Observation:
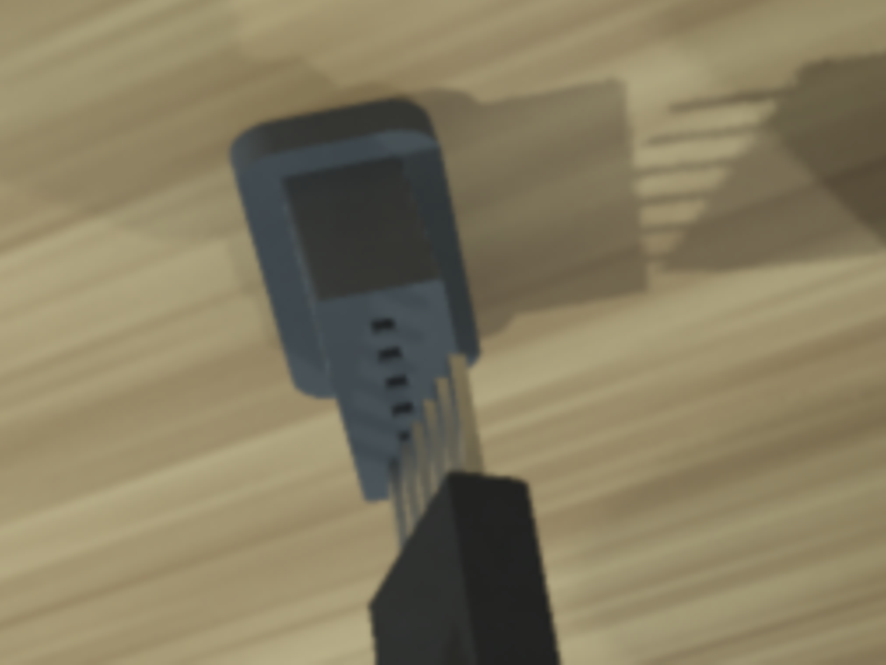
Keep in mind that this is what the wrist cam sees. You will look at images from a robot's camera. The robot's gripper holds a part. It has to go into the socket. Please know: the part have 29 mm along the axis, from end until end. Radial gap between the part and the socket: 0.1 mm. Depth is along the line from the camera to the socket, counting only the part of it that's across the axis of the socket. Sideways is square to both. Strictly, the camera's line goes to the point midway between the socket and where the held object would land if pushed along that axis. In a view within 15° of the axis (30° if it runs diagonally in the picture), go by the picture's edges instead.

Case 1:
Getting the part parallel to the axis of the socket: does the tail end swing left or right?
Right
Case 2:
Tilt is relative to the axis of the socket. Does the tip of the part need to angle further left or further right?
Further left
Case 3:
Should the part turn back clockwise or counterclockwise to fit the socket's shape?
counterclockwise
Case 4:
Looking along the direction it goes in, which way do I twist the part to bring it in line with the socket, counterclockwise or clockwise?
Twist it 18° counterclockwise.
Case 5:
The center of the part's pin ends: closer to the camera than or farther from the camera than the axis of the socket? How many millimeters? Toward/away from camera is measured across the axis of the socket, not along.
Closer, 0.1 mm
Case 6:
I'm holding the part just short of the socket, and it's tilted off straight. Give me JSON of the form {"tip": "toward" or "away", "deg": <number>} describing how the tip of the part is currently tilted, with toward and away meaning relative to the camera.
{"tip": "toward", "deg": 5}
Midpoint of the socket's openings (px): x=401, y=396
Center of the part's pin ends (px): x=423, y=414
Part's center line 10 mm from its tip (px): x=458, y=640
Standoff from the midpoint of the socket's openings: 1.1 mm
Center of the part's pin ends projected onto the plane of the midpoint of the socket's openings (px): x=416, y=392
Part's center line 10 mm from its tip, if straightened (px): x=491, y=629
